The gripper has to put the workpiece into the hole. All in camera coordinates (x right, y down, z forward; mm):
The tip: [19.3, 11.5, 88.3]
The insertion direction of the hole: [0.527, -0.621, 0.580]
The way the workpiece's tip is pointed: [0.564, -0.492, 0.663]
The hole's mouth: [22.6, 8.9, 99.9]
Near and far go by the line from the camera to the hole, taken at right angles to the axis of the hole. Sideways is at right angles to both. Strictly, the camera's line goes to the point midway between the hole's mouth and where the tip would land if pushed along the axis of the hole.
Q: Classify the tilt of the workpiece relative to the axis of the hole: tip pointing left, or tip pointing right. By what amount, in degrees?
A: Right, 4°
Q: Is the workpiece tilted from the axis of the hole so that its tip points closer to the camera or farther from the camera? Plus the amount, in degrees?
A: Farther, 8°
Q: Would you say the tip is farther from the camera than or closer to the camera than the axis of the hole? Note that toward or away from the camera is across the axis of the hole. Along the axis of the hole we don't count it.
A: Closer
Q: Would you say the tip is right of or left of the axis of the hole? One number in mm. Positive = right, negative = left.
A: +1.3
